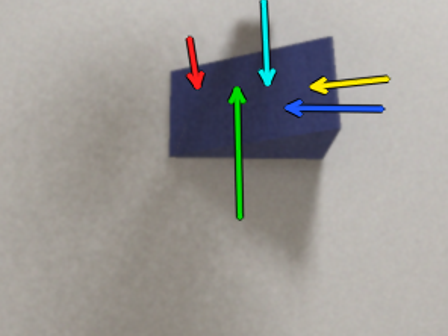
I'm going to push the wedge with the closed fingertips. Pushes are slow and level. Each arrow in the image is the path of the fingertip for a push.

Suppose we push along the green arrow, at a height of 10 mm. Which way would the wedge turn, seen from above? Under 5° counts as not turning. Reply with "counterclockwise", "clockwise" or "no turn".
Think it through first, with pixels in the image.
The push goes from [239, 217] to [236, 89].
In the image, it goes mostly up.
The center of mass is at [269, 104].
The push's line passes left of the center of mass.
Pushing up, left of the center of mass, turns it clockwise.
Answer: clockwise
